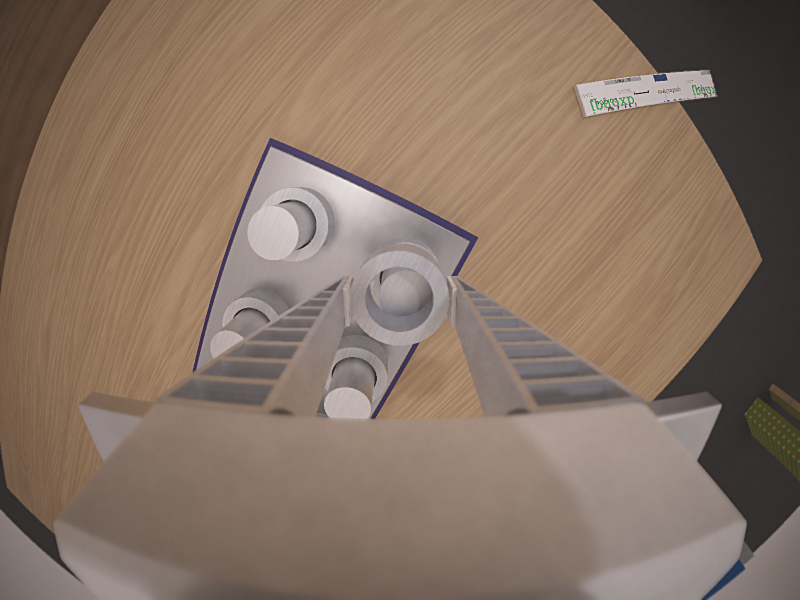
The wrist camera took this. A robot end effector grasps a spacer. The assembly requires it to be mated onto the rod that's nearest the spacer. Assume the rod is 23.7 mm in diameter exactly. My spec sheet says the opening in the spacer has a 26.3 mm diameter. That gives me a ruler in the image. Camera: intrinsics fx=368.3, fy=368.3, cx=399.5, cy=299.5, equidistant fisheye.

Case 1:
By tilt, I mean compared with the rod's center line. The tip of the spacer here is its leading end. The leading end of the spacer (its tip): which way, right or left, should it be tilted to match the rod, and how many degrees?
Left, 2°
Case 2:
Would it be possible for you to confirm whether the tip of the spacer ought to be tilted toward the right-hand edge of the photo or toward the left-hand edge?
It ought to be tilted toward the left-hand edge.
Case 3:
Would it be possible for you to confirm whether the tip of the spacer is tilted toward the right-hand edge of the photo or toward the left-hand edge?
It is tilted toward the right-hand edge.
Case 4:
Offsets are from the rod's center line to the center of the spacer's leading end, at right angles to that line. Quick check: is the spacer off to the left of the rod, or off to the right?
It's off to the left.
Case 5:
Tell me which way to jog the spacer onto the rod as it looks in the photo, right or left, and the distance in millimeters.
Right, 2.1 millimeters
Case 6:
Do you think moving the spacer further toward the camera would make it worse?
Yes
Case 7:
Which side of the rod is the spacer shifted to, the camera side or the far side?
The camera side, 4.8 mm.
